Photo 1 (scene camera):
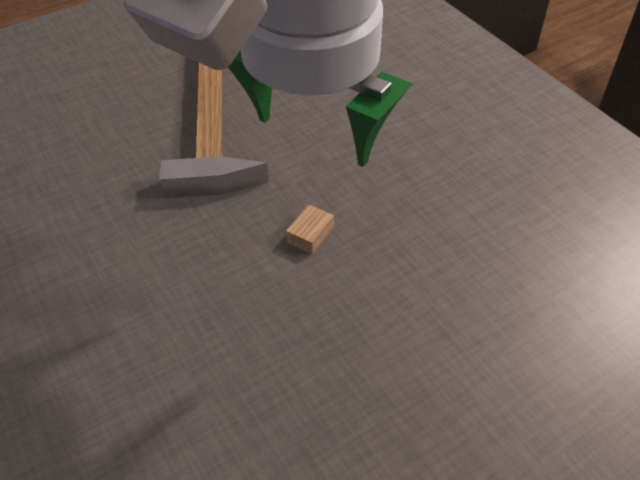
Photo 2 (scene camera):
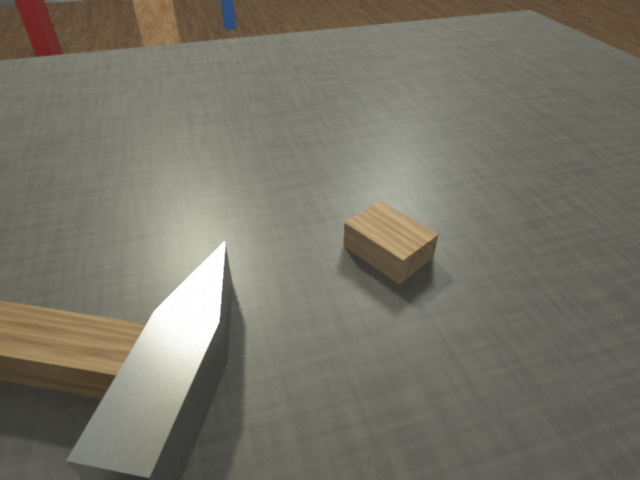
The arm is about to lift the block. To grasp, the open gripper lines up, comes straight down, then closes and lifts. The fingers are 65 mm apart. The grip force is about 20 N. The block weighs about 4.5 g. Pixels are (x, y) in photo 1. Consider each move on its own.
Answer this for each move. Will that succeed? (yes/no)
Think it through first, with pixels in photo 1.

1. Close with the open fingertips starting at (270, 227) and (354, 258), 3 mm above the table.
Way in: clear.
The fingers overlap it by 9 mm from their tips.
Width at the pads: 21 mm
Once gripped, the pads press on it head-on.
Weight: about 4.5 g
Center of mass: (310, 228), 9 mm horizontally from the middle of where it's gripped
The pads can hold that.
Answer: yes

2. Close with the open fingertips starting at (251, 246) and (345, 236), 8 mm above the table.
Way in: clear.
The fingers overlap it by 4 mm from their tips.
They meet a corner or a slope.
That's too steep for friction to hold.
Answer: no

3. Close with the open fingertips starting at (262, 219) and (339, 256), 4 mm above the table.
Way in: clear.
The fingers overlap it by 8 mm from their tips.
Width at the pads: 21 mm
Once gripped, the pads press on it head-on.
Weight: about 4.5 g
Center of mass: (310, 228), 9 mm horizontally from the middle of where it's gripped
The pads can hold that.
Answer: yes

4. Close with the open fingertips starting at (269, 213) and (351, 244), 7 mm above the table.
Way in: clear.
The fingers overlap it by 5 mm from their tips.
Width at the pads: 21 mm
Once gripped, the pads press on it head-on.
Weight: about 4.5 g
Center of mass: (310, 228), 1 mm horizontally from the middle of where it's gripped
The pads can hold that.
Answer: yes

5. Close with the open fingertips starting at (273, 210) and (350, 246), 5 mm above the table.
Way in: clear.
The fingers overlap it by 7 mm from their tips.
Width at the pads: 20 mm
Once gripped, the pads press on it head-on.
Weight: about 4.5 g
Center of mass: (310, 228), 2 mm horizontally from the middle of where it's gripped
The pads can hold that.
Answer: yes
